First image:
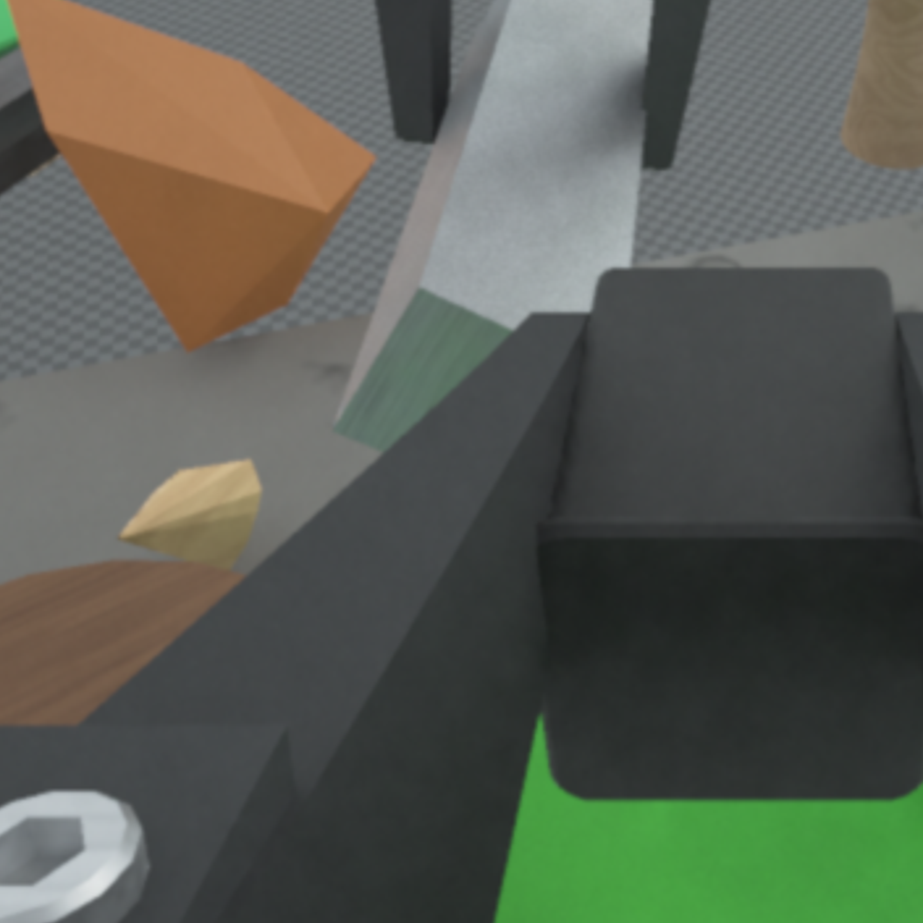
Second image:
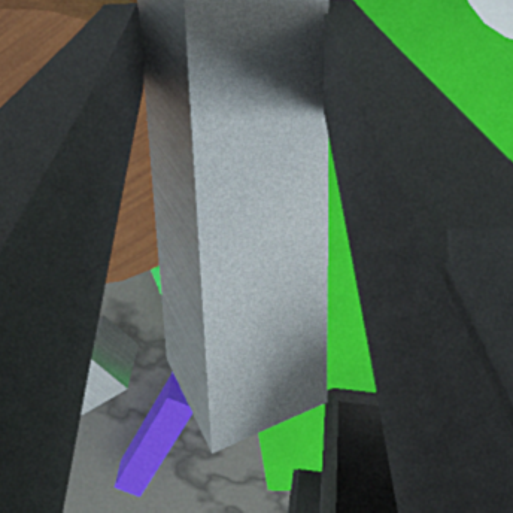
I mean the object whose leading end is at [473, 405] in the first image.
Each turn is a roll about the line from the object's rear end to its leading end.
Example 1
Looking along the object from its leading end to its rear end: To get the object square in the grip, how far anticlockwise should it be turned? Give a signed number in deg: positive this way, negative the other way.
25
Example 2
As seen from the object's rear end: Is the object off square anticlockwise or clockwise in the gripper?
Anticlockwise
